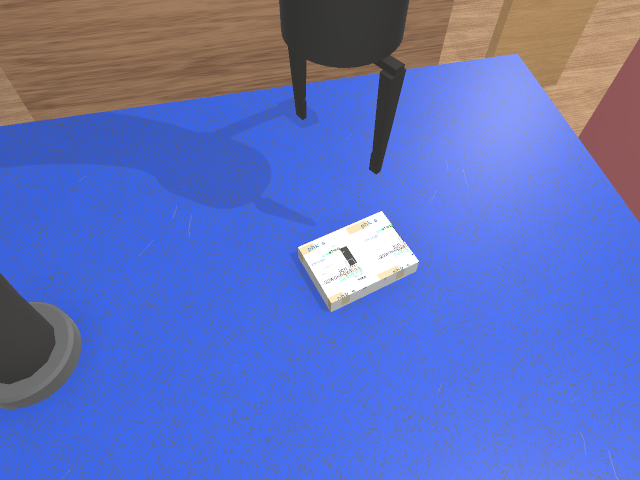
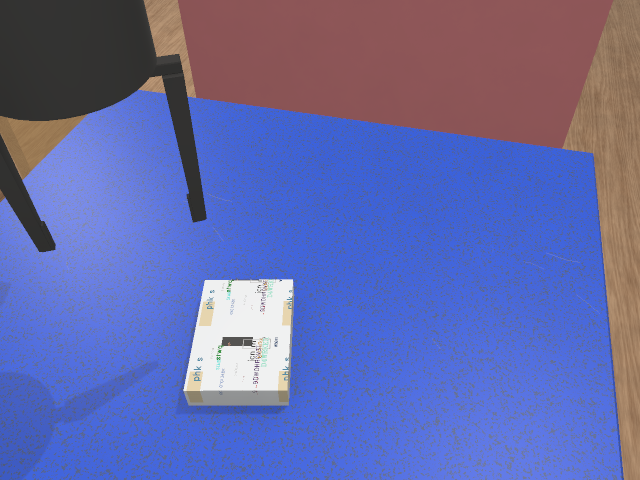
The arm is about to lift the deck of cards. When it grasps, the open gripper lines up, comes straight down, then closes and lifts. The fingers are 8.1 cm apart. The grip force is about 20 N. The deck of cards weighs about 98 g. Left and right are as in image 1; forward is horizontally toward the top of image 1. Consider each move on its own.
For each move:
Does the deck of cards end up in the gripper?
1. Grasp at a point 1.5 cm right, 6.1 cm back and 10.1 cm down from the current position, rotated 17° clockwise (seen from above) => Yes.
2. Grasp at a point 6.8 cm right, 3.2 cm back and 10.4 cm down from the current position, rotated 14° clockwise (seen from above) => No.
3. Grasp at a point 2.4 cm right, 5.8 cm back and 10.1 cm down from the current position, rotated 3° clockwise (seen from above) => Yes.
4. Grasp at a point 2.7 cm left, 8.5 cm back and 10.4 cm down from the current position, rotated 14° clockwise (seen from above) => No.
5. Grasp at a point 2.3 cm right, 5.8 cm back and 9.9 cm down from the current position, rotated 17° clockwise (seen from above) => Yes.
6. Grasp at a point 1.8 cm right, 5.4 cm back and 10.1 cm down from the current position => No.
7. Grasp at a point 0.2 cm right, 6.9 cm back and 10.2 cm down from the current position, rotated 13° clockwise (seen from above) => Yes.
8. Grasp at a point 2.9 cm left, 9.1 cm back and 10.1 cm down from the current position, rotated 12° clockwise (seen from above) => No.
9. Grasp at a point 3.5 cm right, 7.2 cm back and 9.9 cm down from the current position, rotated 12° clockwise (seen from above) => No.
